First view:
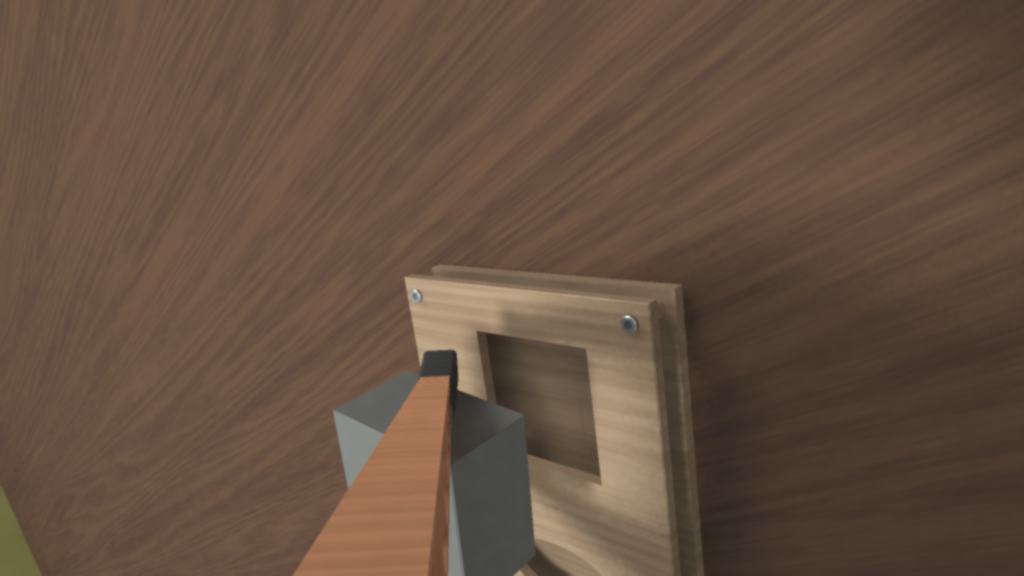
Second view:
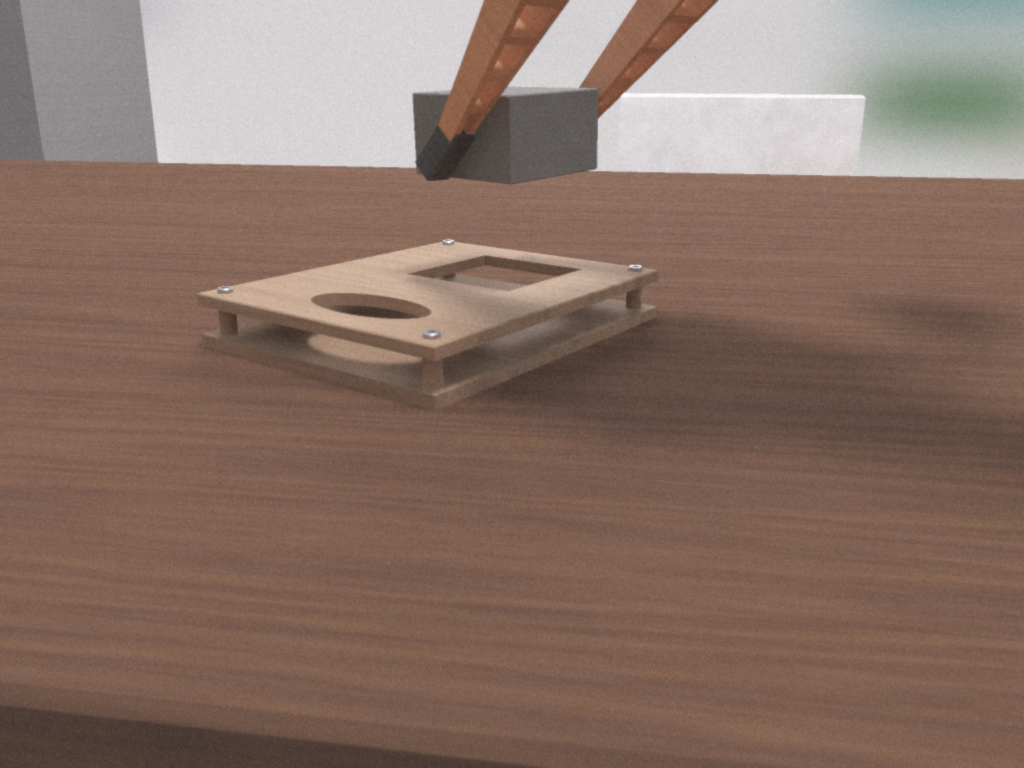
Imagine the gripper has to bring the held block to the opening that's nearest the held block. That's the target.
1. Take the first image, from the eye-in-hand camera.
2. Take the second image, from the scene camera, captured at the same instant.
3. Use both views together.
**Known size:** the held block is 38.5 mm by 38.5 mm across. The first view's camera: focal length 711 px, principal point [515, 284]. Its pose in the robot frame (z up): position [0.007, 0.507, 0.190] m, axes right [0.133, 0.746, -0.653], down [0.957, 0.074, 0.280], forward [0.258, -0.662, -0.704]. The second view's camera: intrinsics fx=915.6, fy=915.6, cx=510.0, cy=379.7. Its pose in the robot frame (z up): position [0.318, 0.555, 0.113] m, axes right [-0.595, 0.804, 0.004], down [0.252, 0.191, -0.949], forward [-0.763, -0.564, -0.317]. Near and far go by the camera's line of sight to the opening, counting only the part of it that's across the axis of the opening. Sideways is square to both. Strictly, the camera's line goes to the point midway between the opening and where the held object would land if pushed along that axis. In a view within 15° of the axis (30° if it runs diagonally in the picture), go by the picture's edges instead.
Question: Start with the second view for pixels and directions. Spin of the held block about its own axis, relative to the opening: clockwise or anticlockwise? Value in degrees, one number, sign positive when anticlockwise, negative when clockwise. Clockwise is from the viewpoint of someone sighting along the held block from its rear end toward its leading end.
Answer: -6
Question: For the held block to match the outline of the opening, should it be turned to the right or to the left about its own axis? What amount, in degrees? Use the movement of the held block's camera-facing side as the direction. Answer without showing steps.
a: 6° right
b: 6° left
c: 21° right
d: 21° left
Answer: a
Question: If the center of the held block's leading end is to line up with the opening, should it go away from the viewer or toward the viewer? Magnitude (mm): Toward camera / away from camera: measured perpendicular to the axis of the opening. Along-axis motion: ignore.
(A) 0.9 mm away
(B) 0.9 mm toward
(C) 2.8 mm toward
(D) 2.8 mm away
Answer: D
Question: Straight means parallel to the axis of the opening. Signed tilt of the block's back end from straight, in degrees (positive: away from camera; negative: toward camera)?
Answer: -2°
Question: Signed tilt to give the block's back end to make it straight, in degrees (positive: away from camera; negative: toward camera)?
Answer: +2°
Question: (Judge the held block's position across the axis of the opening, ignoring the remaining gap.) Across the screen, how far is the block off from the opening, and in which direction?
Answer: 3.5 mm to the right
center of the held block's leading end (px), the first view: [470, 459]
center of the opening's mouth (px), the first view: [536, 405]
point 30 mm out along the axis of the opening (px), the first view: [461, 452]
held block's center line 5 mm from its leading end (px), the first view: [456, 469]
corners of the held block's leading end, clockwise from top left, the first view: [408, 369], [525, 414], [536, 554], [426, 495]
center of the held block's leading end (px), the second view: [507, 171]
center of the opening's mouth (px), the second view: [495, 271]
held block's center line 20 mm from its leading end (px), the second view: [505, 102]
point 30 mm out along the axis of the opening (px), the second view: [495, 174]
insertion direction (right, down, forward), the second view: [0.00, 0.95, 0.32]
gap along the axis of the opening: 31.1 mm
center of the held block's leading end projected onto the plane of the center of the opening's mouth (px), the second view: [507, 273]
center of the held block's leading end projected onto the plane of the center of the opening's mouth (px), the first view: [548, 408]
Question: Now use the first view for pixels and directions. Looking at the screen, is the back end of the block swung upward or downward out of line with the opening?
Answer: downward
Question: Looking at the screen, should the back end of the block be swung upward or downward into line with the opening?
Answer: upward
